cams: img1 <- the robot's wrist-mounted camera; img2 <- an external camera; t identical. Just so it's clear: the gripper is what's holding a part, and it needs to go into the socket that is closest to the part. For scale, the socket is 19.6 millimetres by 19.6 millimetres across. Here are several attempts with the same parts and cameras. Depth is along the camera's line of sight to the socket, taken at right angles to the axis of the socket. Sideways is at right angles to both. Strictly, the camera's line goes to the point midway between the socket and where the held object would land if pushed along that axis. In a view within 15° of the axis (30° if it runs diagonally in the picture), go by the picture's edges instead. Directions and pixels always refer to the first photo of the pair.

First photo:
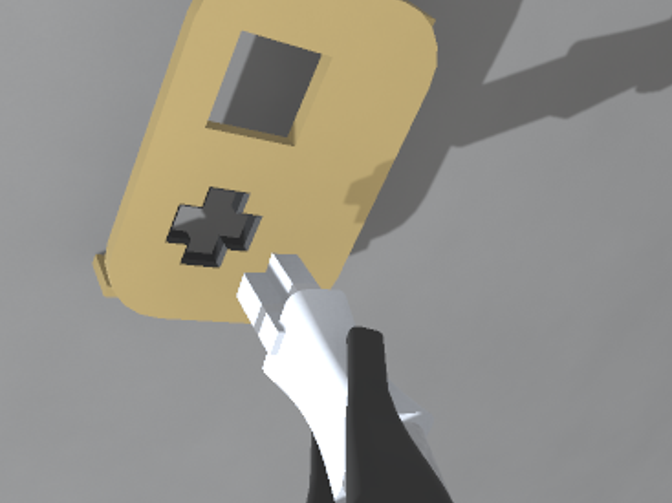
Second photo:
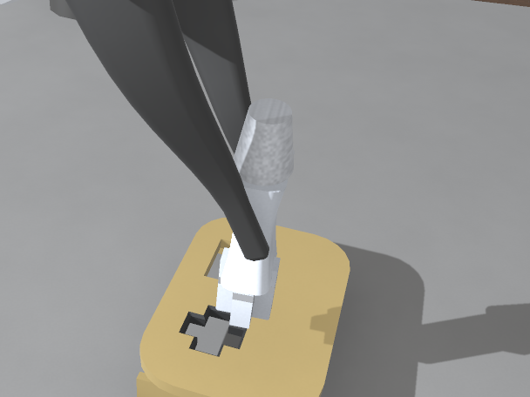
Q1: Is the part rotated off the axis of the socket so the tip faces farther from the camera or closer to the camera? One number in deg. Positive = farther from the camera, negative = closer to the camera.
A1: 0
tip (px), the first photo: (273,283)
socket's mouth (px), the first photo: (214,228)

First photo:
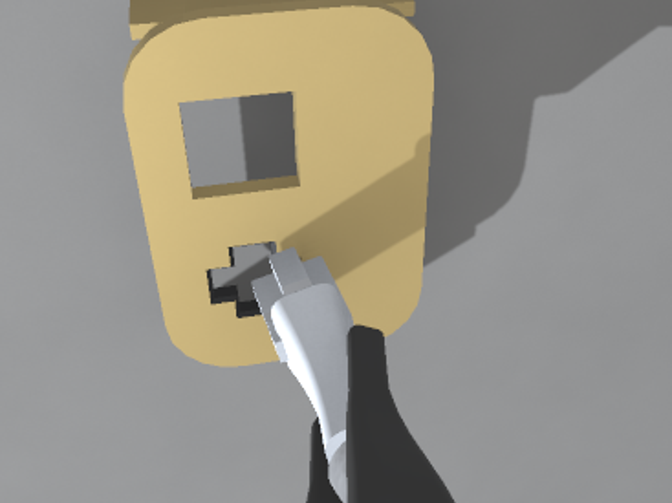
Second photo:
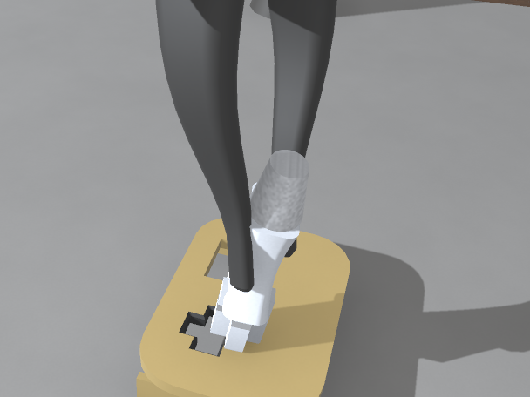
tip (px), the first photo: (288,277)
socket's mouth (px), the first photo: (255,280)

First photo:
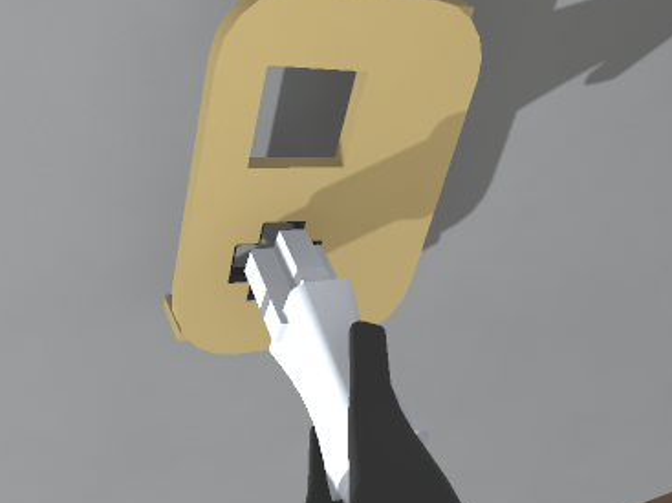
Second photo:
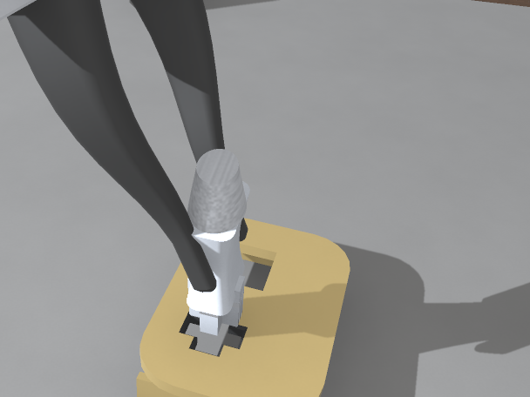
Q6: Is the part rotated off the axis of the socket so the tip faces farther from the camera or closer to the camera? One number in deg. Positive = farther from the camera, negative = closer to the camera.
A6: -9
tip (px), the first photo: (282,256)
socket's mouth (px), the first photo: (275,261)

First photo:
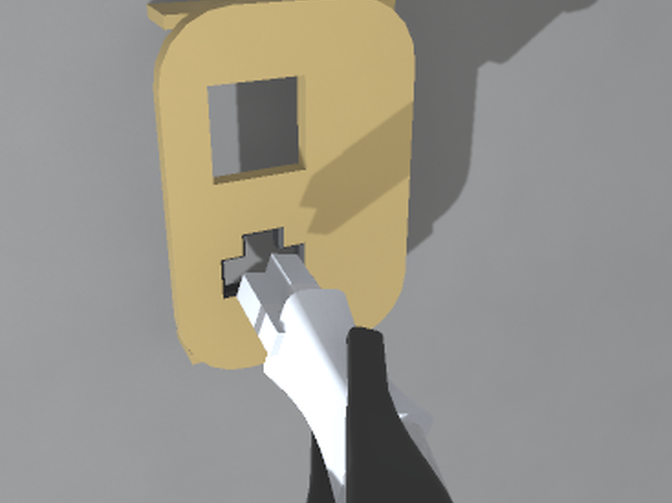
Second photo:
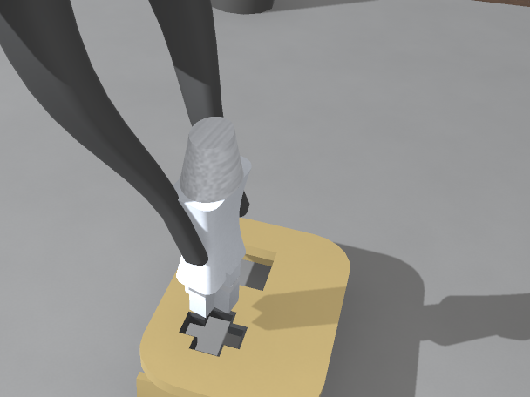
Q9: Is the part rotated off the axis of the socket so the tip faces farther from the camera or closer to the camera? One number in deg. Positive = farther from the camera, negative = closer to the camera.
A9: -8
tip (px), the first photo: (273,283)
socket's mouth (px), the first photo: (264,270)

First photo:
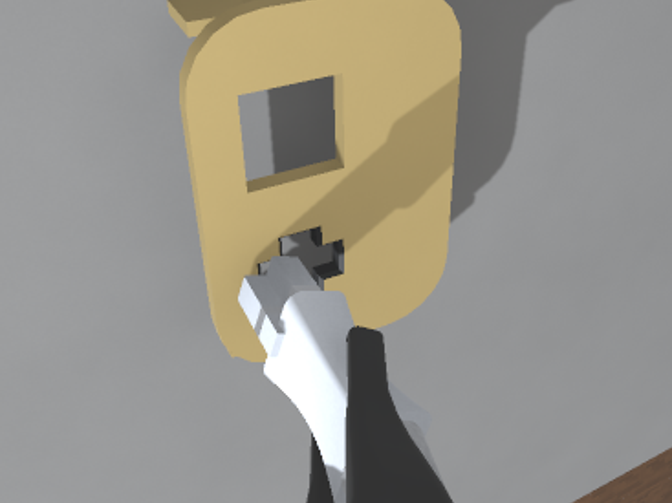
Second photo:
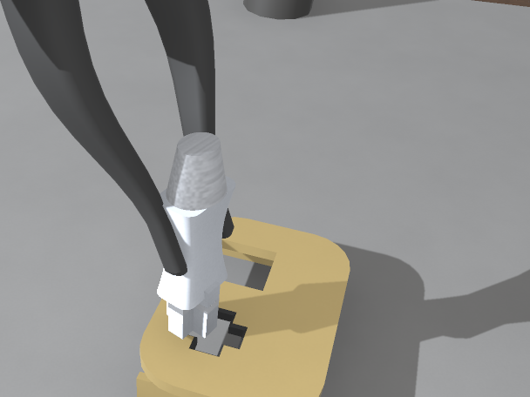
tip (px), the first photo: (274,286)
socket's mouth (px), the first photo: (302,268)

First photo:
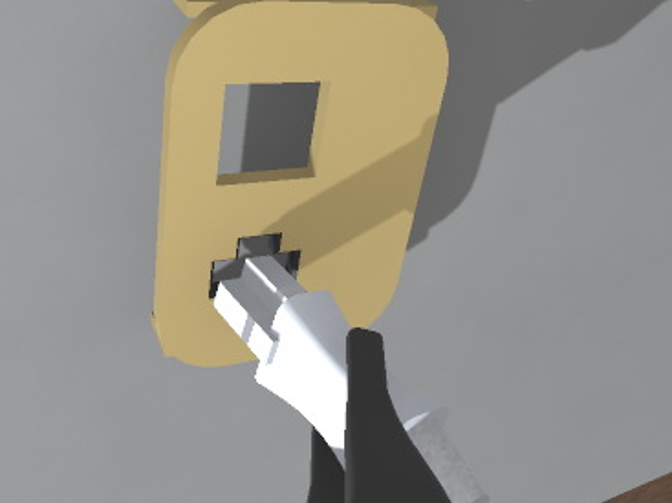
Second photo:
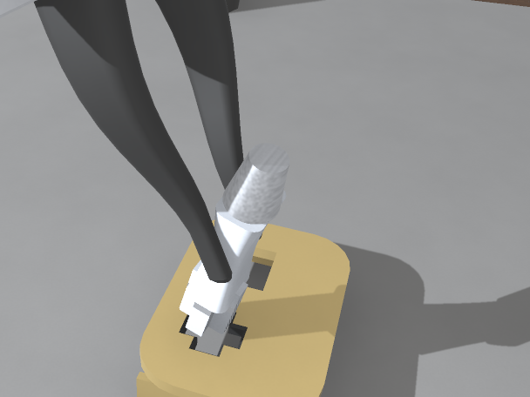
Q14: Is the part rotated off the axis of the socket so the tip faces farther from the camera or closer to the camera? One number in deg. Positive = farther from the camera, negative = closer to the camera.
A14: -8
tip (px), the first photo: (247,287)
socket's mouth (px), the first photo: (255,274)
